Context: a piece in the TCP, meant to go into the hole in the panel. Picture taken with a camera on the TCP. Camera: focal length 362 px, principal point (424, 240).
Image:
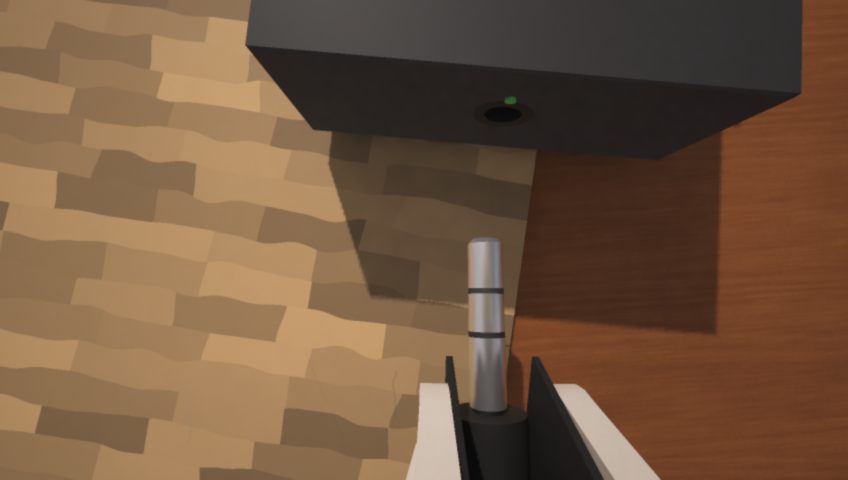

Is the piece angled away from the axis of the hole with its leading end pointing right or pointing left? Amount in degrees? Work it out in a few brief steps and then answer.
Leading end at (484, 239)
30 mm back along its center line: (488, 411)
If it were straight, that would be at (471, 405)
The difference has a component of 16.9 px right
At about 5.83 px/mm, that's 16.9 / 5.83 = 2.9 mm
Its tail end leans asin(2.9 / 30) = 6° that way, so its leading end points left
So: Left, 6 degrees
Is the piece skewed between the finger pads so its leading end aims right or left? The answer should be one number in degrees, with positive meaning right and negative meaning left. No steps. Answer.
0
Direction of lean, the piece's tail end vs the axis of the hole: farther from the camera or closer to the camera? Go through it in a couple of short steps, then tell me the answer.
Leading end at (484, 239)
30 mm back along its center line: (488, 411)
If it were straight, that would be at (471, 405)
The difference has a component of 4.8 px closer to the camera
At about 2.1 px/mm, that's 4.8 / 2.1 = 2.3 mm
Its tail end leans asin(2.3 / 30) = 4° that way, so its leading end points farther from the camera
So: Closer
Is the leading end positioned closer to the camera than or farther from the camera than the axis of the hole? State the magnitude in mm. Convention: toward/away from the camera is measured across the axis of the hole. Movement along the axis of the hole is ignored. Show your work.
Leading end at (484, 239), hole at (502, 114)
Gap along the axis ≈ 24.3 mm
Pushed straight in, it lands at (494, 112)
Its miss has a component of 2.1 px closer to the camera
Scale that way ≈ 2.27 px/mm
Offset = 2.1 / 2.27 = 0.9 mm
So: Closer, 0.9 mm
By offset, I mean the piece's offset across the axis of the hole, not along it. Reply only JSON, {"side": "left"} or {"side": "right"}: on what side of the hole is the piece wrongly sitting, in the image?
{"side": "left"}
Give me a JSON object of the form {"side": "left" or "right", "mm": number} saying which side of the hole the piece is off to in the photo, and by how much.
{"side": "left", "mm": 1.6}
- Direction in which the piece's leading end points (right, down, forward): [0.01, -0.99, 0.17]
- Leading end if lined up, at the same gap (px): (493, 240)
